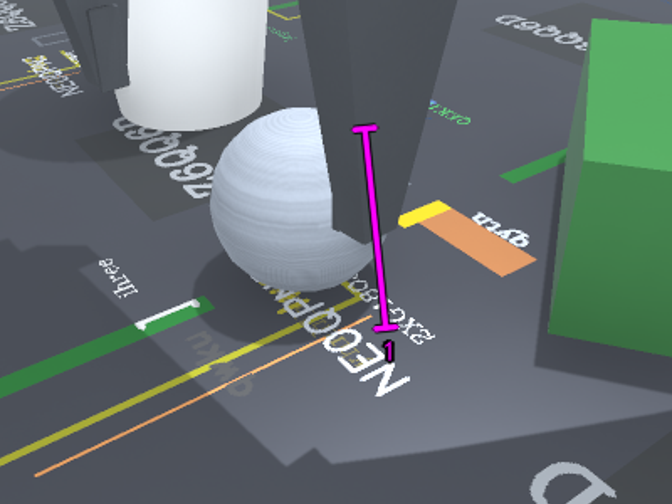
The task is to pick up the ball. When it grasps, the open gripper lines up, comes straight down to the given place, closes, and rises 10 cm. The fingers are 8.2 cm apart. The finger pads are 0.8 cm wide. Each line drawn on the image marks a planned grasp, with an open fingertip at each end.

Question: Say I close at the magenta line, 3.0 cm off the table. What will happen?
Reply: It slips out as the fingers close.
